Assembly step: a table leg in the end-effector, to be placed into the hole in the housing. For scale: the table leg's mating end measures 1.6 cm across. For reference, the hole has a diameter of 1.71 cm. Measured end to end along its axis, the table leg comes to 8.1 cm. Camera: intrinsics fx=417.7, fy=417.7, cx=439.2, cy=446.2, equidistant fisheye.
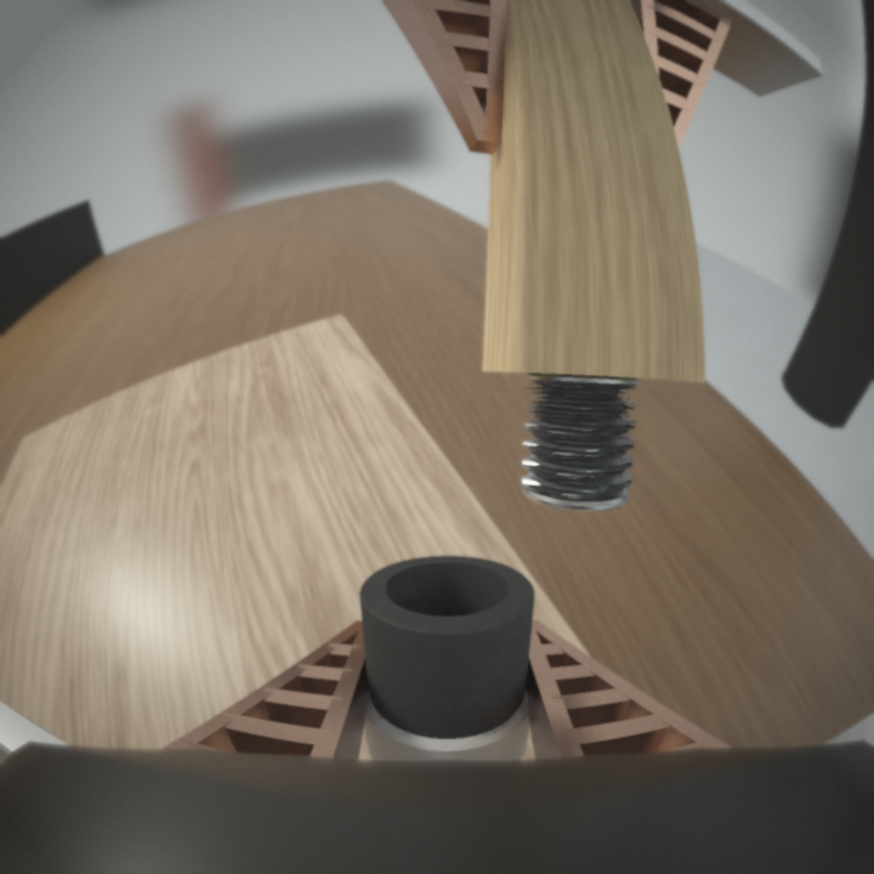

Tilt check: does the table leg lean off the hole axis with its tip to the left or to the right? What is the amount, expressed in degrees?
left, 1°

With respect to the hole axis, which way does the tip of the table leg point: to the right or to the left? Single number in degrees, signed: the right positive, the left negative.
-1

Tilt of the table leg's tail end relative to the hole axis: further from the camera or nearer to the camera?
nearer

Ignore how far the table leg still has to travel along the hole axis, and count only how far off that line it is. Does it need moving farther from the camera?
No.

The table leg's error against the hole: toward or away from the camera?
Away
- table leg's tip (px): (575, 495)
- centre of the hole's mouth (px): (447, 586)
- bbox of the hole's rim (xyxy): [384, 562, 509, 616]
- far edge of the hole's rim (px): (456, 562)
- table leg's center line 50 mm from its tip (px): (574, 152)
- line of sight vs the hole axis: 64°
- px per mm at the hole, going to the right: 7.2
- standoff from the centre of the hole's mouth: 11.9 mm
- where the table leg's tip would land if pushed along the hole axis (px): (569, 572)
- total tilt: 4°
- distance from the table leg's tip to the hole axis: 18.4 mm
